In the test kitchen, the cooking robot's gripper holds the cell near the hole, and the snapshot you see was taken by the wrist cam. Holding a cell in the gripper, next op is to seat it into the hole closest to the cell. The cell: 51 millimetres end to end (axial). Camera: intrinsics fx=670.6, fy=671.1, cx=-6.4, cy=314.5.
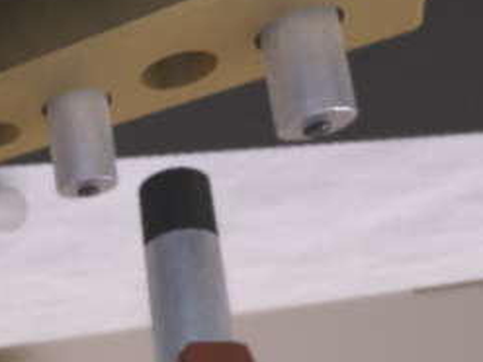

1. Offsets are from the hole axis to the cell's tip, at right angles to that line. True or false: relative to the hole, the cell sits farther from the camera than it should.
False
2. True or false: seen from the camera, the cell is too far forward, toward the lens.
True
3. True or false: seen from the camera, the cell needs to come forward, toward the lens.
False
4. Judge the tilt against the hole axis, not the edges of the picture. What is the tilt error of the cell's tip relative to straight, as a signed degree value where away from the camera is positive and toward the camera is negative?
+17°
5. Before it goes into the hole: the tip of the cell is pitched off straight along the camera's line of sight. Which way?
Away from the lens
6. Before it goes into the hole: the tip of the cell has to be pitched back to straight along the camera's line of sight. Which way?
Toward the lens
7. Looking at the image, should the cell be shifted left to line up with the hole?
No
